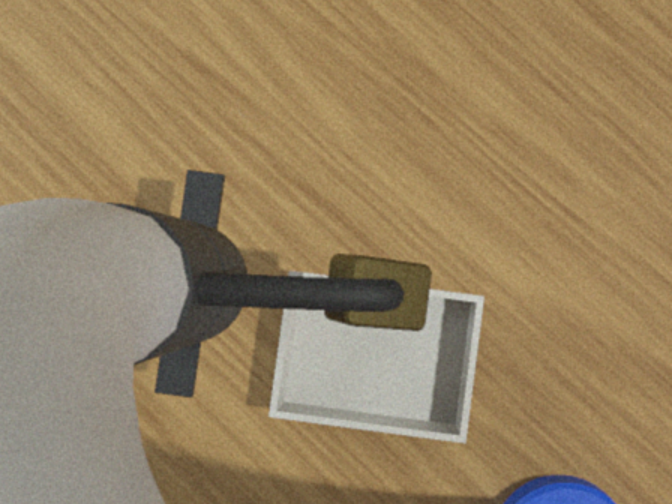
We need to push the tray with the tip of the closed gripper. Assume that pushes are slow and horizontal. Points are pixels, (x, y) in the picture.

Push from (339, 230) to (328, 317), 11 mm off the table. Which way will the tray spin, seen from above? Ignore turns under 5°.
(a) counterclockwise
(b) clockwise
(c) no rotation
a
